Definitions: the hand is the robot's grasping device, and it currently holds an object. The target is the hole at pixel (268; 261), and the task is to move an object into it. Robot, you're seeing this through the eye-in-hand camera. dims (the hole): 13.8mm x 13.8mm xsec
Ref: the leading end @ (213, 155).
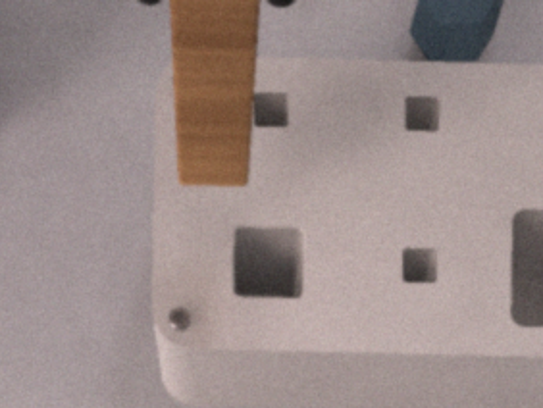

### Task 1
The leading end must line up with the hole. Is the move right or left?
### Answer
right
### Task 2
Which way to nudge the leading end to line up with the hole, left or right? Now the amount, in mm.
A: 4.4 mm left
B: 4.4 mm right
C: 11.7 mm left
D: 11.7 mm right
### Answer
D
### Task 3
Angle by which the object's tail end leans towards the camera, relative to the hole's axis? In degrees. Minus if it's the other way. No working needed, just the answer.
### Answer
-4
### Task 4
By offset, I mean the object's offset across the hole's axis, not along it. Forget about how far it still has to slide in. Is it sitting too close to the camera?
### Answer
No
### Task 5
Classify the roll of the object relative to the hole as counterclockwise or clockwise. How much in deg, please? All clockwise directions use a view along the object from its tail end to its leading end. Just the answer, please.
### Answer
1° counterclockwise
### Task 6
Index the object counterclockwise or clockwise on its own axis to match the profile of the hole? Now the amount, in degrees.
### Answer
1° clockwise
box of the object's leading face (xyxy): [181, 124, 244, 185]
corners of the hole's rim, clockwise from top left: (234, 226), (304, 227), (303, 297), (233, 295)
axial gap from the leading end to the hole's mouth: 12.7 mm
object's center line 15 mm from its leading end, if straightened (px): (213, 93)
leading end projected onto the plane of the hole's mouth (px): (213, 199)
